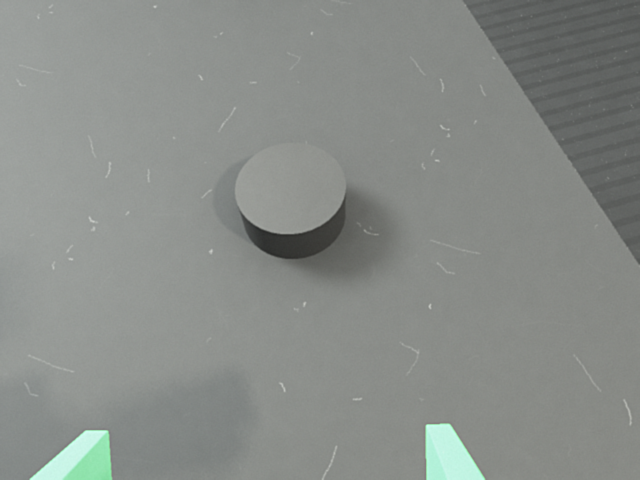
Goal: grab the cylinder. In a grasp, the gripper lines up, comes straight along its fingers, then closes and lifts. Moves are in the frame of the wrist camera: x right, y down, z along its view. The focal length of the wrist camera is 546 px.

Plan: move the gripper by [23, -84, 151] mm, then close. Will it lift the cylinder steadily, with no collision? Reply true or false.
false

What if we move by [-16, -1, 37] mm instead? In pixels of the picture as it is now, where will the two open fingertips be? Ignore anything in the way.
[106, 422] and [358, 417]
